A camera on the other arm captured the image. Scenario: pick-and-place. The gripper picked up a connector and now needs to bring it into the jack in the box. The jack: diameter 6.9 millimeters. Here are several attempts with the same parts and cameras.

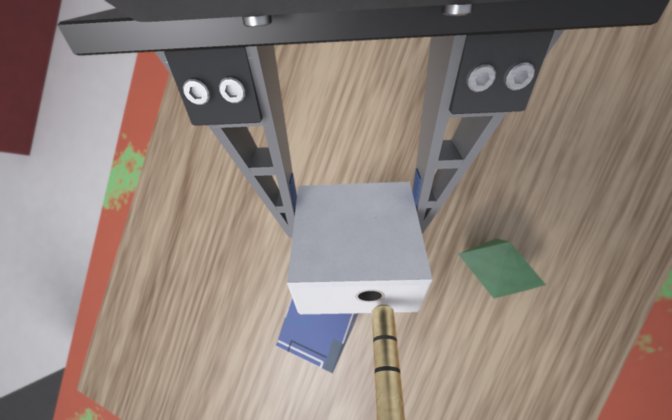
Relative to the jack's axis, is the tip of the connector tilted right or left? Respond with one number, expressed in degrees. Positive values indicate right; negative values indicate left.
1.6
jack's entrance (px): (369, 295)
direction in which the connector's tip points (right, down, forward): [0.04, -0.71, 0.70]
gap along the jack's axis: 2.3 mm

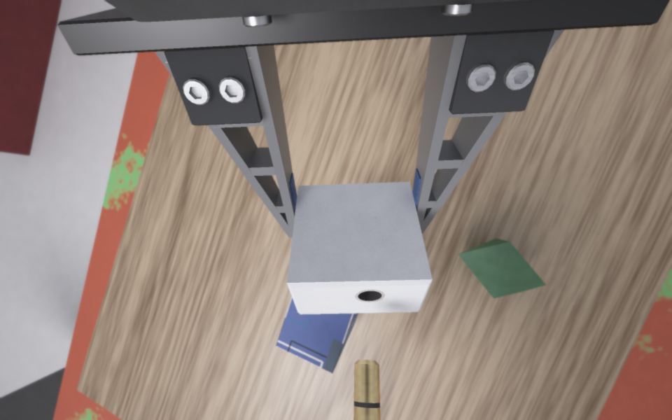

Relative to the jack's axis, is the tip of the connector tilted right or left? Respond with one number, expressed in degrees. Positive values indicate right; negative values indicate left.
3.9
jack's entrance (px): (369, 295)
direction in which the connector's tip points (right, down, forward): [0.05, -0.88, 0.46]
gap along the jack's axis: 16.2 mm

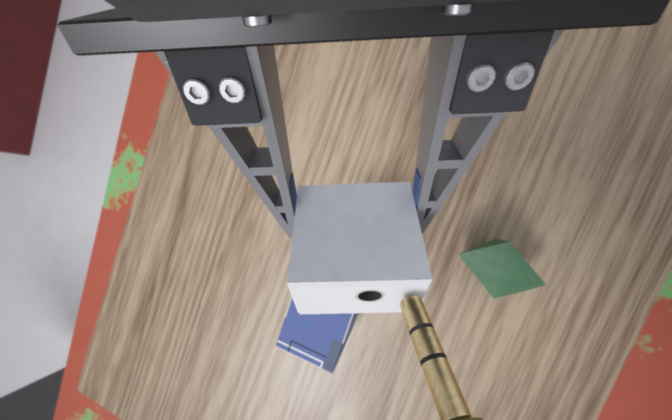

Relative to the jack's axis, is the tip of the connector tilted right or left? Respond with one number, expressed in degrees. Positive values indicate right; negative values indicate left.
-10.6
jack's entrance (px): (369, 295)
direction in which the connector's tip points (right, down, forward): [-0.16, -0.64, 0.75]
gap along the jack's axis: 1.4 mm
